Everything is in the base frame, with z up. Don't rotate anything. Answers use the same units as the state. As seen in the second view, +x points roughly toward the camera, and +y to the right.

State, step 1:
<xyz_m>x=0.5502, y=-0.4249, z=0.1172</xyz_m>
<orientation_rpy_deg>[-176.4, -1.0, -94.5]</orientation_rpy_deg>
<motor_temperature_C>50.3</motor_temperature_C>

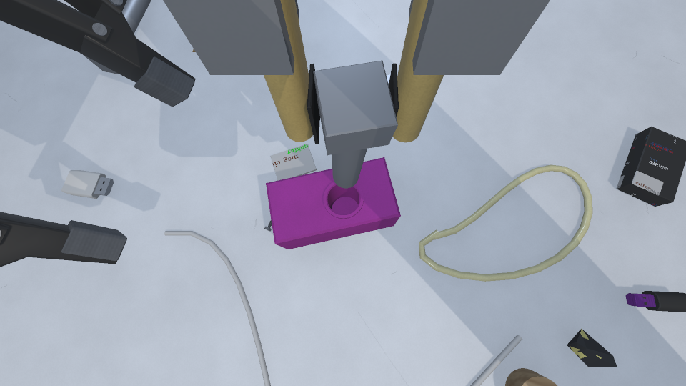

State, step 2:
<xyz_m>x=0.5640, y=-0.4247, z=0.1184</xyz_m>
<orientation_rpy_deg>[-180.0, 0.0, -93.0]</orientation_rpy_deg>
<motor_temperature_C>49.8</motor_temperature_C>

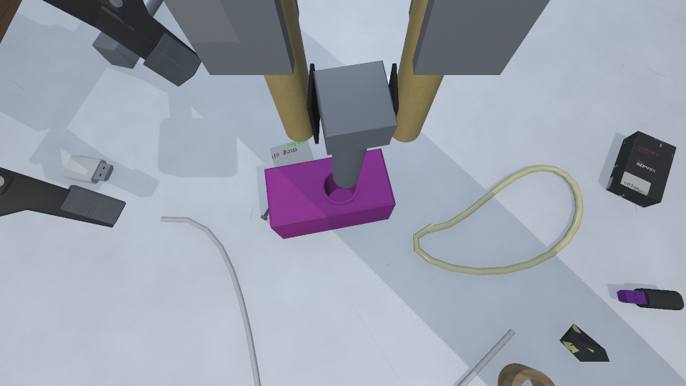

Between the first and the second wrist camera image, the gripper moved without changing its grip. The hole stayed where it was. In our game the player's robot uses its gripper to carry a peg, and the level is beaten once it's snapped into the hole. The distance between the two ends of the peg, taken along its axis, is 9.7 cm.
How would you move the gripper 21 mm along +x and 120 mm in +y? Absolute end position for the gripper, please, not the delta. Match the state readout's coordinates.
x=0.5850, y=-0.3047, z=0.1184

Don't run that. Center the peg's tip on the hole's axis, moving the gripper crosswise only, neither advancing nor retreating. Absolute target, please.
x=0.5687, y=-0.4287, z=0.1184

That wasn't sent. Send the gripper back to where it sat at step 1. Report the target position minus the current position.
x=-0.0138, y=-0.0002, z=-0.0012
